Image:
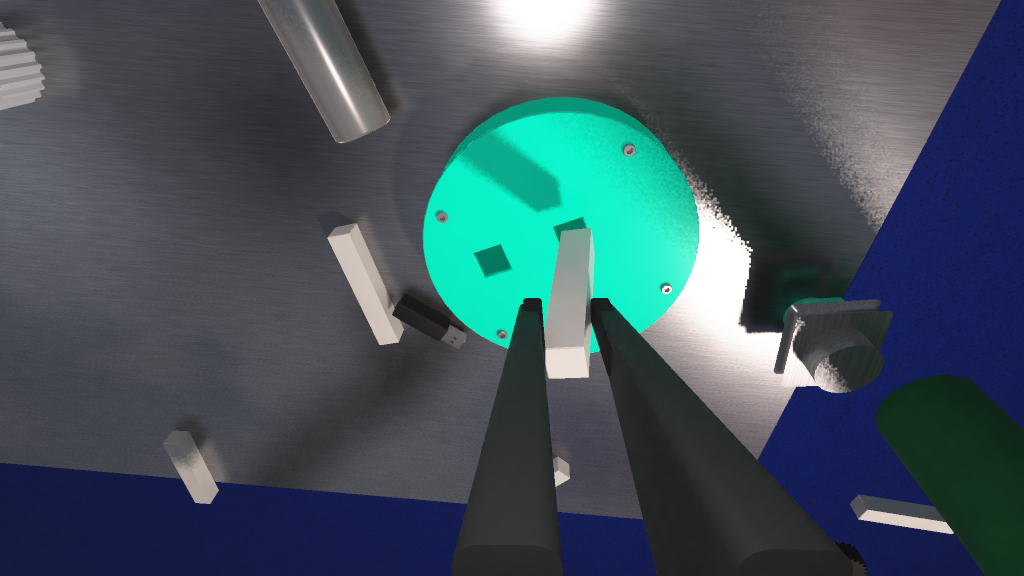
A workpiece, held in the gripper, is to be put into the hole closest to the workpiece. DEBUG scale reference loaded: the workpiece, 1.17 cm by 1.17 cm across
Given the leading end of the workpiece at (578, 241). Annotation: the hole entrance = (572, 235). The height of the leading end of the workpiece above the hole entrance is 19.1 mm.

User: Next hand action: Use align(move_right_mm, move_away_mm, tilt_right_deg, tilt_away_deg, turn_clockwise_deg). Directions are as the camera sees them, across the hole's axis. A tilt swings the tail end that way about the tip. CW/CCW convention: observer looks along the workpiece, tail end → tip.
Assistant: align(-2.2, 6.5, 6, -1, -10)
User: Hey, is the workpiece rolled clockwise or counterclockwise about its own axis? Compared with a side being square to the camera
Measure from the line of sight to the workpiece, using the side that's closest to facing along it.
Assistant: counterclockwise
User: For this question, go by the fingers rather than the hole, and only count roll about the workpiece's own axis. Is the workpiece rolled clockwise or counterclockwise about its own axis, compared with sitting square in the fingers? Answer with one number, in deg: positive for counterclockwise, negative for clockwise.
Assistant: 11
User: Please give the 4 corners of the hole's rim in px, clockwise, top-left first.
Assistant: (552, 227), (582, 217), (591, 243), (562, 252)
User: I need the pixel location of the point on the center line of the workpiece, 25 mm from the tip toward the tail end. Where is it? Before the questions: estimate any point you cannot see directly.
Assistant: (574, 276)
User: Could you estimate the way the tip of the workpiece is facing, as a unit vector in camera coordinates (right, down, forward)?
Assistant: [0.16, -0.57, 0.81]
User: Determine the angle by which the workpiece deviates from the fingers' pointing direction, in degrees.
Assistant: 17
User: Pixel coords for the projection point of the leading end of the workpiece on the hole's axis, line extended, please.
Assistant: (574, 256)
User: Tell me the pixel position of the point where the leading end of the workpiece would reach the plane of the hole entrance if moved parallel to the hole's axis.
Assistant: (575, 221)
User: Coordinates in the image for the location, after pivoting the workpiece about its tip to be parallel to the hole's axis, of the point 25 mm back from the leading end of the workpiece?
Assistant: (582, 274)
